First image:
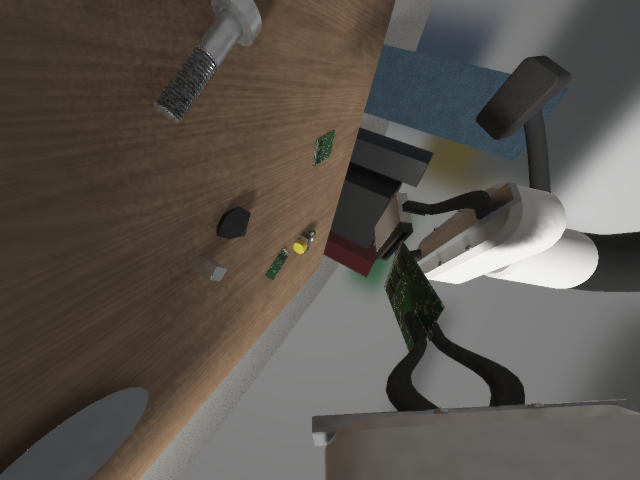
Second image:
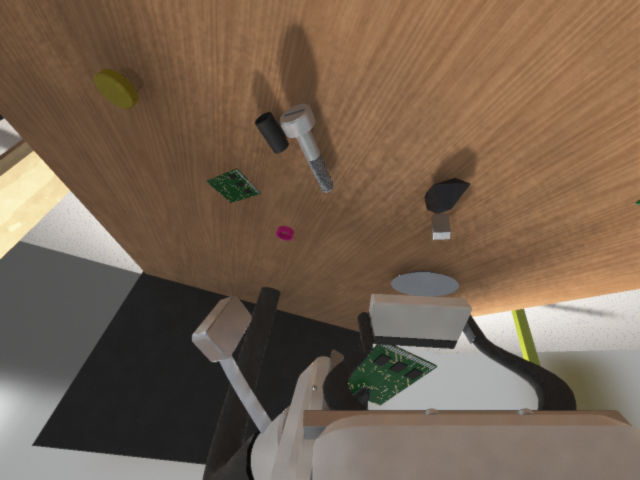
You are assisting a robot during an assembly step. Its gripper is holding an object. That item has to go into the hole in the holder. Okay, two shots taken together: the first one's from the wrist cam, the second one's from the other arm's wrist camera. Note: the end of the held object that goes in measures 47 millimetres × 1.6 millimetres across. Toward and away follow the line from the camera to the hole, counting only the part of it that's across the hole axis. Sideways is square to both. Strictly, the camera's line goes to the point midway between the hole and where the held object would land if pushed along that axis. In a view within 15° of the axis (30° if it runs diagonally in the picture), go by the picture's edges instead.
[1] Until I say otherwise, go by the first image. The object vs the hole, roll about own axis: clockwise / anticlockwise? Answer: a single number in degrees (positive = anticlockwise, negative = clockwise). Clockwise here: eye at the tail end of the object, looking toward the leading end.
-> -1
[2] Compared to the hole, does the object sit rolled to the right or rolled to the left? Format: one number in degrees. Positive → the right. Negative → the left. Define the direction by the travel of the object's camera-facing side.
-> +1
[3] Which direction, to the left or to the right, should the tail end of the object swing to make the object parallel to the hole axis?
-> left
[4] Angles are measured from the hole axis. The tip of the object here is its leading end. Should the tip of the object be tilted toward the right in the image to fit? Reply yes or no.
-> yes
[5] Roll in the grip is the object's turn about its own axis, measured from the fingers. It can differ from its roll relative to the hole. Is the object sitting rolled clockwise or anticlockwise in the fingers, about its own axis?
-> clockwise
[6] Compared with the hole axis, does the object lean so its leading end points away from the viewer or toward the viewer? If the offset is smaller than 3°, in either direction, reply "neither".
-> away
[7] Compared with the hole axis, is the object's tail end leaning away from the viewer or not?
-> no
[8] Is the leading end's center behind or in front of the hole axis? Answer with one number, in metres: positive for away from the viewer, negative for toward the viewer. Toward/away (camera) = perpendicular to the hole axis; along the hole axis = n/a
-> +0.0038
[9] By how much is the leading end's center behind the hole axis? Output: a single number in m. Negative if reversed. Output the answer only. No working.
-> +0.0038
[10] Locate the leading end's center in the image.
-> (392, 264)
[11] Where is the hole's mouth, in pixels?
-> (392, 247)
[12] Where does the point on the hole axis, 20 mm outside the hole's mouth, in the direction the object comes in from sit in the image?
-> (395, 271)
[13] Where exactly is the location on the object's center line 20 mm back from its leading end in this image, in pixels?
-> (400, 282)
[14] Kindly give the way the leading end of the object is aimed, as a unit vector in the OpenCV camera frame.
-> [-0.03, -0.53, 0.84]
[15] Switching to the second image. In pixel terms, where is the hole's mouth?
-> (408, 340)
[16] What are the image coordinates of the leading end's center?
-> (410, 353)
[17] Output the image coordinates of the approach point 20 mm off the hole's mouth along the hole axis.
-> (402, 359)
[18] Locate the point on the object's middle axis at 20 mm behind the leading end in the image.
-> (391, 368)
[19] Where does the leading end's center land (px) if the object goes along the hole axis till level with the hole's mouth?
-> (415, 340)
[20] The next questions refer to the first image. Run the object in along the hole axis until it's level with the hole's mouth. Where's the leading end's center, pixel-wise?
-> (391, 249)
